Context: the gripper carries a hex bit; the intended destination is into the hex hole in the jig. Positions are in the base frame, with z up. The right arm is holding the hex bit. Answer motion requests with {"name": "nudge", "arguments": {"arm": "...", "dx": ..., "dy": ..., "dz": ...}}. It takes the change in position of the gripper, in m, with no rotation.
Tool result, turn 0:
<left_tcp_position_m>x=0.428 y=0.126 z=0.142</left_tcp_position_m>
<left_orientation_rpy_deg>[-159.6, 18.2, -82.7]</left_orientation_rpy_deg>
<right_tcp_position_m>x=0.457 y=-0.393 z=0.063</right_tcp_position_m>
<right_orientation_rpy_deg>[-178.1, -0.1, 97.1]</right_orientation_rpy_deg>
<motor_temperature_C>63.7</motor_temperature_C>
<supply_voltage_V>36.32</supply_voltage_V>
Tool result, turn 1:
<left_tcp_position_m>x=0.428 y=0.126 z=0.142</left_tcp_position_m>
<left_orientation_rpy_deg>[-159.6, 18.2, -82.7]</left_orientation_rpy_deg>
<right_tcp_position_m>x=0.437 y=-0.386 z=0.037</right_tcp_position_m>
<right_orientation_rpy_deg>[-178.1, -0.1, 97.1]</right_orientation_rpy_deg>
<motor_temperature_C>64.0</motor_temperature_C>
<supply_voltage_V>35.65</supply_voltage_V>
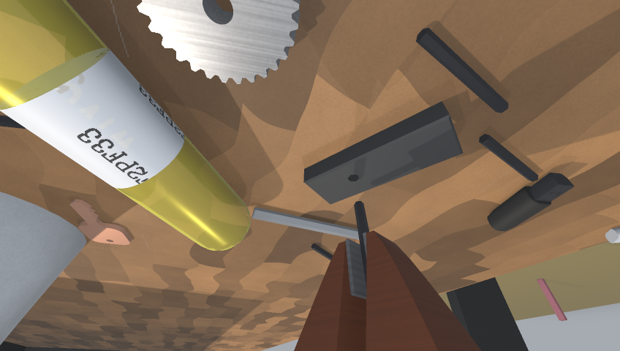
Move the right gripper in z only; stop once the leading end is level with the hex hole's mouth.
{"name": "nudge", "arguments": {"arm": "right", "dx": 0.000, "dy": 0.000, "dz": -0.008}}
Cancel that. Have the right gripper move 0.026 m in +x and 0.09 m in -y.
{"name": "nudge", "arguments": {"arm": "right", "dx": 0.026, "dy": -0.090, "dz": 0.000}}
